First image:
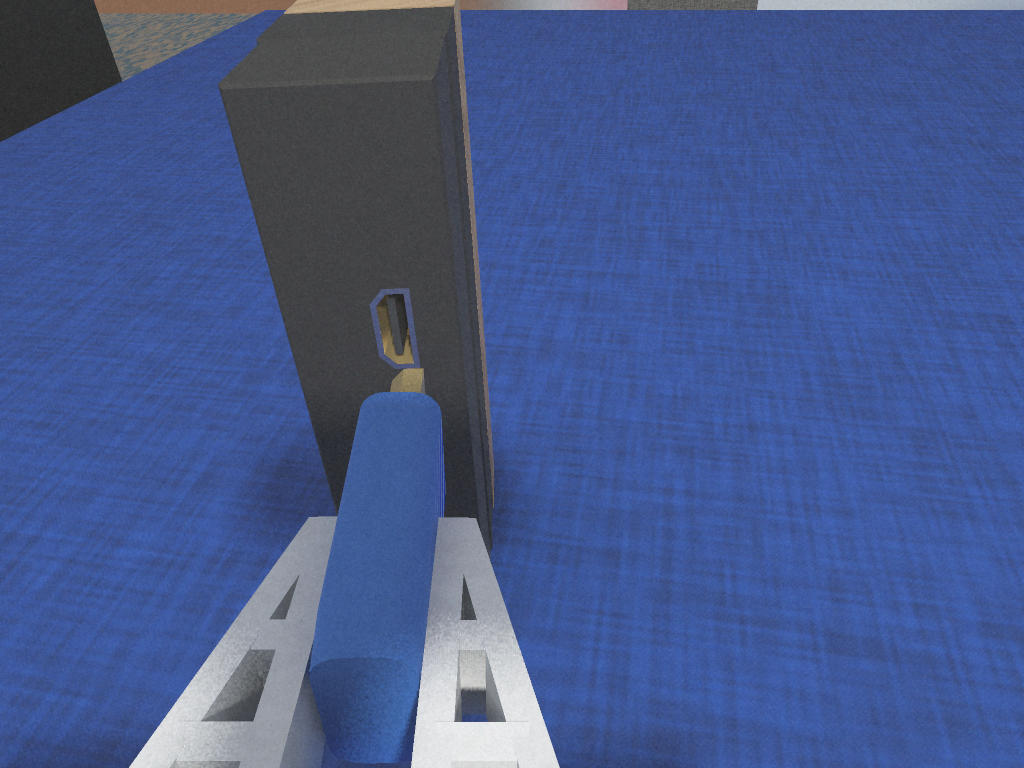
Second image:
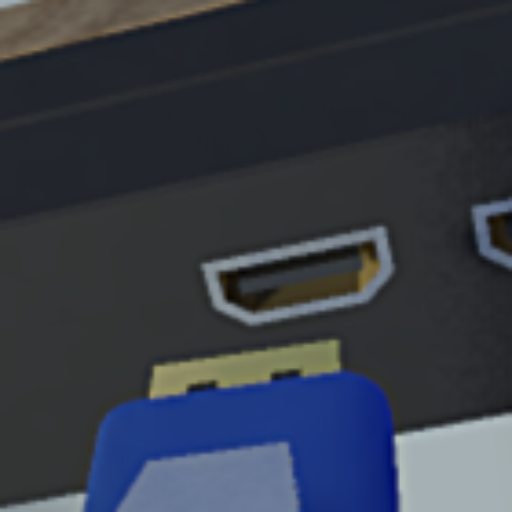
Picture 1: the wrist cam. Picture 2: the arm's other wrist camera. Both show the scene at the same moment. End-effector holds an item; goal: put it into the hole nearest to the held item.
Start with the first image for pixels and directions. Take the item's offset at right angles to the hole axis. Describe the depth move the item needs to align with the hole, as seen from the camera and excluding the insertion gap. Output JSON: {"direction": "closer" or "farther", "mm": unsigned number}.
{"direction": "farther", "mm": 3.8}
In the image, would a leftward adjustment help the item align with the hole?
Yes
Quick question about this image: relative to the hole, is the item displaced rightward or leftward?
It's displaced rightward.
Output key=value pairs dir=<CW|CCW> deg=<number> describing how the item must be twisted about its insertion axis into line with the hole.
dir=CCW deg=3
